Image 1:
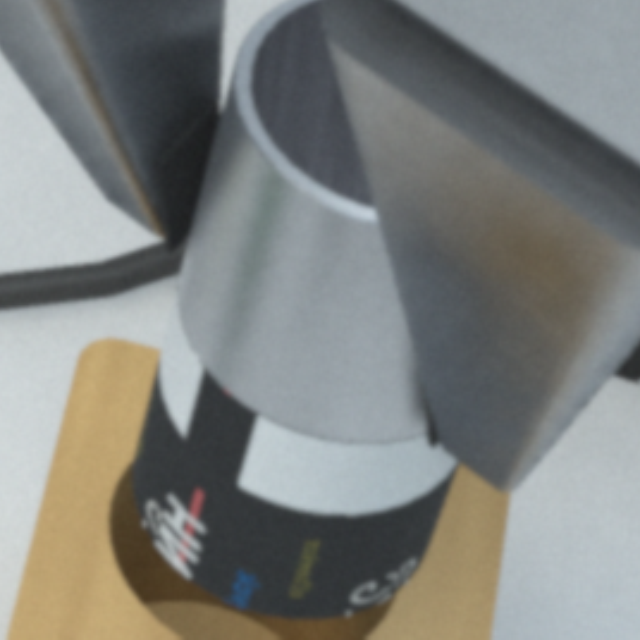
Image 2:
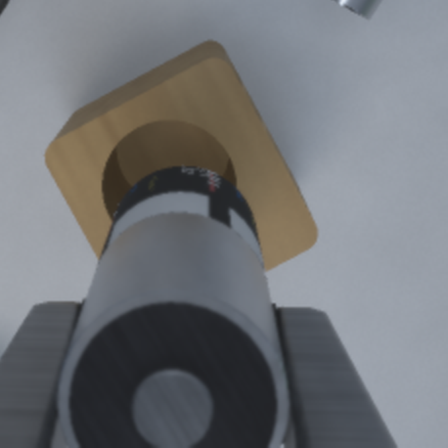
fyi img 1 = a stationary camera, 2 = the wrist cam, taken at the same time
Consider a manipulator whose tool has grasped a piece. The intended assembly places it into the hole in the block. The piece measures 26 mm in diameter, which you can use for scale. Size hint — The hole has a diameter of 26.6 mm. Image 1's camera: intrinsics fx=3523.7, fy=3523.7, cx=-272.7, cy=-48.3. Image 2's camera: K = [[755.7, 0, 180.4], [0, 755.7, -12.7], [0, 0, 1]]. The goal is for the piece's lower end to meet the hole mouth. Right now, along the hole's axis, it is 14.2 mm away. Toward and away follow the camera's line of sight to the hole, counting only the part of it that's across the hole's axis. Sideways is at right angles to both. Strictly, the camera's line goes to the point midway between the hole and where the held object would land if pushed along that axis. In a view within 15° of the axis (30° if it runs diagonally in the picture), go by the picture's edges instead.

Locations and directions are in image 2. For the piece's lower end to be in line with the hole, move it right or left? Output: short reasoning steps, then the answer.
Tip at (184, 237), hole at (169, 186)
Gap along the axis ≈ 14.2 mm
Pushed straight in, it lands at (184, 210)
Its miss has a component of 17.0 px right
Scale that way ≈ 5.09 px/mm
Offset = 17.0 / 5.09 = 3.3 mm
Answer: left
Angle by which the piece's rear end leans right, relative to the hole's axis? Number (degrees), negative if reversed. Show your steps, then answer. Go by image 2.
Tip at (184, 237)
50 mm back along its center line: (172, 405)
If it were straight, that would be at (179, 404)
The difference has a component of 6.4 px left
At about 8.97 px/mm, that's 6.4 / 8.97 = 0.7 mm
Its rear end leans asin(0.7 / 50) = 1° that way, so its tip points right
Answer: -1
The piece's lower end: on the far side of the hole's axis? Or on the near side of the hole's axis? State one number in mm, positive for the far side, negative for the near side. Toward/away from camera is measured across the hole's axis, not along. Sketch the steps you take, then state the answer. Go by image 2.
Image 2: tip at (184, 237), hole at (169, 186)
Image 1: tip at (281, 495), hole at (255, 539)
Let g be the gap along the axis, d the offset away from image 2's camera, and s the offset to the right in image 2
s ≈ 3.3 mm
In image 2 it looks 8.4 mm out along the axis: 0.3 g + 0.95 d - 0.03 s = 8.4
In image 1 it looks 4.3 mm out along the axis: 0.61 g - 0.71 d - 0.35 s = 4.3
Solving: g = 14.2 mm, d = 4.5 mm
Answer: 4.5
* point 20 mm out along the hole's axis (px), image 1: (299, 403)
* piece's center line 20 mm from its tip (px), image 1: (327, 348)
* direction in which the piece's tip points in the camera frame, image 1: [-0.07, 0.71, 0.70]
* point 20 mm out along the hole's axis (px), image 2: (165, 222)
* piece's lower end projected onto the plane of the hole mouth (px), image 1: (250, 590)
